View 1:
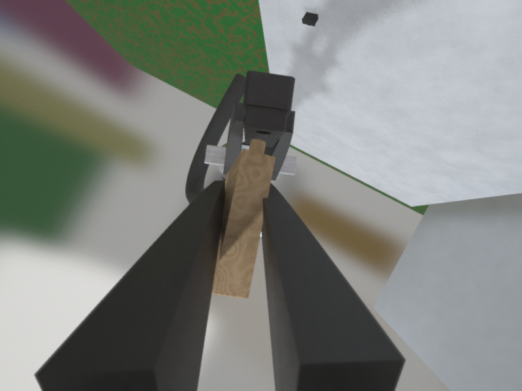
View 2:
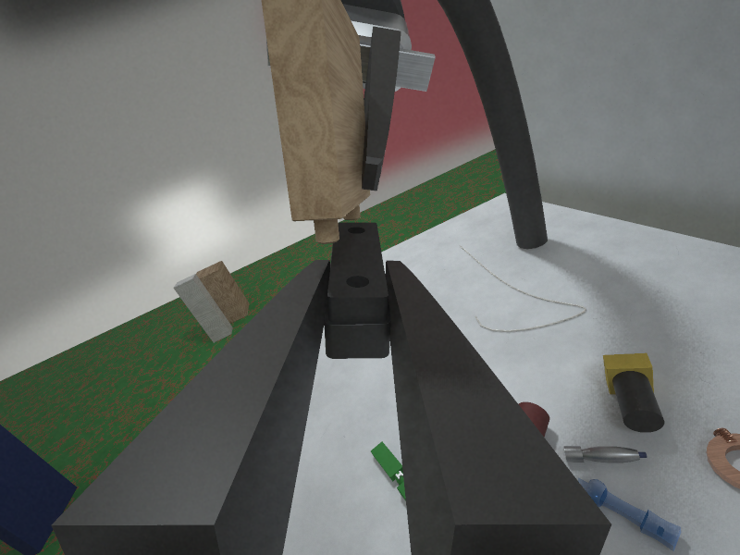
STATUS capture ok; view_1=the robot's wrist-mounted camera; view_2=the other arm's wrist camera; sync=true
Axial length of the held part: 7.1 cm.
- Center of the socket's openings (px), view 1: x=261, y=139
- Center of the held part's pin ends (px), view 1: x=249, y=152
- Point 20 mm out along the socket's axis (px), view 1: x=256, y=173
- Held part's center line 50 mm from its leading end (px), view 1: x=230, y=240
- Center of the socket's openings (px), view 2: x=357, y=252
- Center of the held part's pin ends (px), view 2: x=341, y=228
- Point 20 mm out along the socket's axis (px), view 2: x=357, y=202
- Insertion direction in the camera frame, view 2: [-0.02, 0.87, 0.50]
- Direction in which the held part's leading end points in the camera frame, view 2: [0.07, 0.95, 0.31]
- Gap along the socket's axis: 0.0088 m
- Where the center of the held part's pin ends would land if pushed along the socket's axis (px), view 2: x=342, y=249
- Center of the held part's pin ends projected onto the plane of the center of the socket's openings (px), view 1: x=251, y=137

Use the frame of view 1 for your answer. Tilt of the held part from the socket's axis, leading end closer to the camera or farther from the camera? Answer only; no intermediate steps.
Farther

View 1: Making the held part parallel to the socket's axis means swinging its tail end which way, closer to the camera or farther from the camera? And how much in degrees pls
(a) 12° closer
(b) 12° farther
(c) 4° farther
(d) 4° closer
b

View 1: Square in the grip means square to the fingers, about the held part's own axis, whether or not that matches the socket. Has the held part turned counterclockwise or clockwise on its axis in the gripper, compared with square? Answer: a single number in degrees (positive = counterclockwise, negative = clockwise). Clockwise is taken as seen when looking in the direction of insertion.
-11

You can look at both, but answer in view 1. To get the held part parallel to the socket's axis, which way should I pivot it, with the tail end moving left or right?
Right

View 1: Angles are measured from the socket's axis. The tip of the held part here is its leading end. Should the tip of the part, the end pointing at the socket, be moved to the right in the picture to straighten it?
No

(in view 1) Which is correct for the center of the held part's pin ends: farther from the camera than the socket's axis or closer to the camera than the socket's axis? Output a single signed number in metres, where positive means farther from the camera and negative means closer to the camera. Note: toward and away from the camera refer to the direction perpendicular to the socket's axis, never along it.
-0.0025

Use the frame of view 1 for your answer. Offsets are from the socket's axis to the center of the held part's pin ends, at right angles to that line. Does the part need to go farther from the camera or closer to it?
Farther from the camera, by 2.5 mm.

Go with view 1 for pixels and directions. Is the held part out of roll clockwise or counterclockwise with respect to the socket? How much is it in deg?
Clockwise, 9°

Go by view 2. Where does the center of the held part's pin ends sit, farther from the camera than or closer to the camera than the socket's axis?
Farther

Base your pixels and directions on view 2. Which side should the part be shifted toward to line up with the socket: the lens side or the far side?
the lens side
